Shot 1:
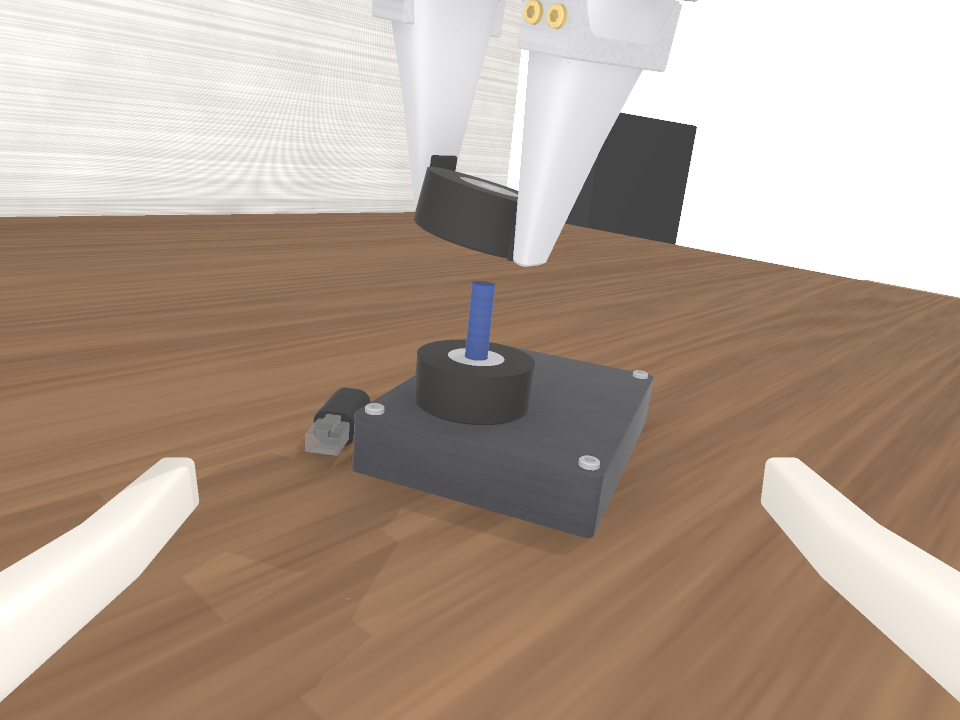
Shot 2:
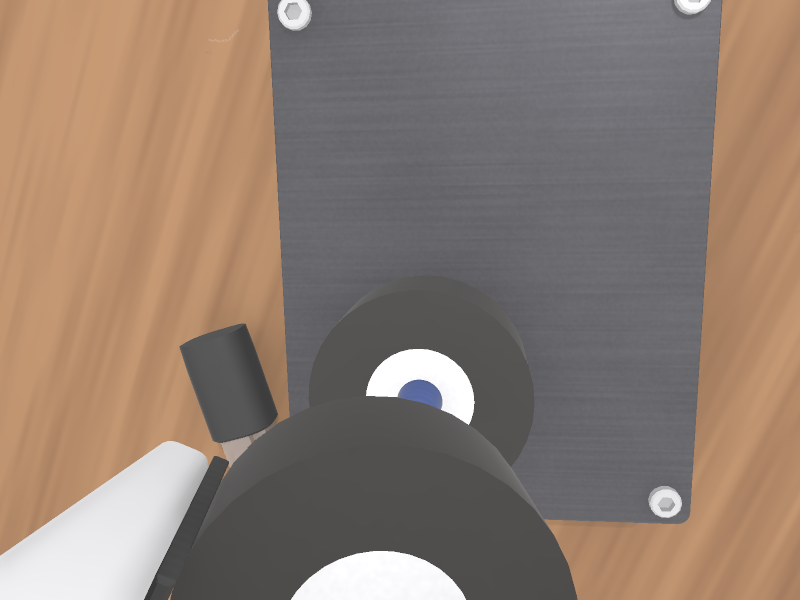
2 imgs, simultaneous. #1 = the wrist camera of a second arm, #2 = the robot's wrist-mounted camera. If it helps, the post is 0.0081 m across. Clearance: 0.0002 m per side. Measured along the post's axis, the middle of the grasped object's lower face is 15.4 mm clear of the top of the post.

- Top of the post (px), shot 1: [483, 283]
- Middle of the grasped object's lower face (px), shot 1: [474, 238]
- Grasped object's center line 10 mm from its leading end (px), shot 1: [483, 209]
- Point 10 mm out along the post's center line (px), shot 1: [486, 254]
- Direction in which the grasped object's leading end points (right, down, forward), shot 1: [-0.29, 0.90, 0.32]
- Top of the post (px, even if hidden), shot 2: [404, 462]
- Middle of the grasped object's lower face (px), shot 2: [370, 555]
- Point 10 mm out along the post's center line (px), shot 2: [396, 495]
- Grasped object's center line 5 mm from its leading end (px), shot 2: [371, 576]
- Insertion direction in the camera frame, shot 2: [0.10, -0.18, 0.98]
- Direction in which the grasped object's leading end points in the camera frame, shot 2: [-0.09, -0.14, 0.99]
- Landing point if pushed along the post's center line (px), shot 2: [386, 496]
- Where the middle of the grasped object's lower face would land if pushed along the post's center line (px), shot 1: [469, 284]
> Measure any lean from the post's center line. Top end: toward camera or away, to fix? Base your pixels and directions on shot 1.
away
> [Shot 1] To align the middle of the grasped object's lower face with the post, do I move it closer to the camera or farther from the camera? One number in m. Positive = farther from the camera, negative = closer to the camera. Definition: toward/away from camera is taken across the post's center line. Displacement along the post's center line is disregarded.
0.0041
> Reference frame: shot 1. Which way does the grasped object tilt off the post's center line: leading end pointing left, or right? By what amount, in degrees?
11° left
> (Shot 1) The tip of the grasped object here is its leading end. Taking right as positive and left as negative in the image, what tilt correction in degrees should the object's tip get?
11°
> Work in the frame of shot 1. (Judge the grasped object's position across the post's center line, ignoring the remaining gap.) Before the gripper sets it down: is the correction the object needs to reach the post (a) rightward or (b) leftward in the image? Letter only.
a
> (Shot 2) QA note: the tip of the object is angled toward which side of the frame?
Left
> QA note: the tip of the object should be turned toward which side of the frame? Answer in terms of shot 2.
Right
